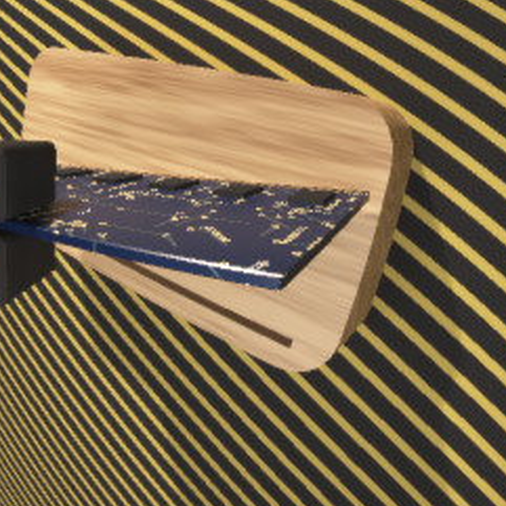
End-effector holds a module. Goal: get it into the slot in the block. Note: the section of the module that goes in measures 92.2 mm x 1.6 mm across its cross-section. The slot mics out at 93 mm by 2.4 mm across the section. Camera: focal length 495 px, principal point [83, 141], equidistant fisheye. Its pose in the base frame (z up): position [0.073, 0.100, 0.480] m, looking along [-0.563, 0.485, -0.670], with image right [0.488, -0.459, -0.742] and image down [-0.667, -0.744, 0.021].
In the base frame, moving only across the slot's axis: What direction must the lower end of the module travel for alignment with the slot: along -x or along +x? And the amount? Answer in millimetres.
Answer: -x, 29.1 mm
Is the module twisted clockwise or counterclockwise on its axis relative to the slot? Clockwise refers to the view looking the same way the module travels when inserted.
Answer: Counterclockwise
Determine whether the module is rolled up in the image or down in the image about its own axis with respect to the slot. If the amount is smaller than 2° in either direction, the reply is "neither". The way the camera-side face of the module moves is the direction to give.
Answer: Up
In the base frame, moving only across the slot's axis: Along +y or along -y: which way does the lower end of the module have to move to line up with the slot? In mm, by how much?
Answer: -y, 9.5 mm
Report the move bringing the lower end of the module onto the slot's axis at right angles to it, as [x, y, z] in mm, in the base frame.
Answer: [-29.1, -9.5, 0.0]
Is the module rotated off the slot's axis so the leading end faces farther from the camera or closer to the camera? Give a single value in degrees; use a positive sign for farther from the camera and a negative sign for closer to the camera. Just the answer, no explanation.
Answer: 6
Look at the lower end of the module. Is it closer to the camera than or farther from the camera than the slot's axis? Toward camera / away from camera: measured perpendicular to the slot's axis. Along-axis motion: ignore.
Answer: Closer
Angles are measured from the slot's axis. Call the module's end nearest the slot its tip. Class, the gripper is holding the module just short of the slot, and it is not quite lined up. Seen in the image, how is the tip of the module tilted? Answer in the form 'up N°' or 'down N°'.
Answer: up 4°
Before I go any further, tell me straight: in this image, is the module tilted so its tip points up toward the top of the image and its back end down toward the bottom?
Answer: Yes
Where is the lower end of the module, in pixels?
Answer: [169, 177]
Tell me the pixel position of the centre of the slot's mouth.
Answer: [141, 270]
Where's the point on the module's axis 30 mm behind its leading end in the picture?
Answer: [85, 195]
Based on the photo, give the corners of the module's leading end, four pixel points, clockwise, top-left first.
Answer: [38, 162], [358, 190], [358, 198], [39, 167]
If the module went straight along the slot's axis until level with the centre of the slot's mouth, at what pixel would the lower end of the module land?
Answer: [187, 175]
